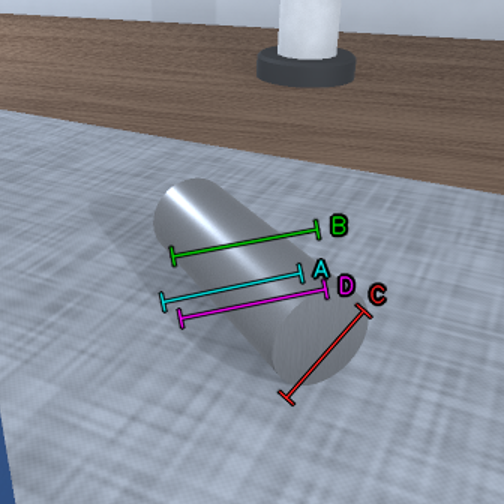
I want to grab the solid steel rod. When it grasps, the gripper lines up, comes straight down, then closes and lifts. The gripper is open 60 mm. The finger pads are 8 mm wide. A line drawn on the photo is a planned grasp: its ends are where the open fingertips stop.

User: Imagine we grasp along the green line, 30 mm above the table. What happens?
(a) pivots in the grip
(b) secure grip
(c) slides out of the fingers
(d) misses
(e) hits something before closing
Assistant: c
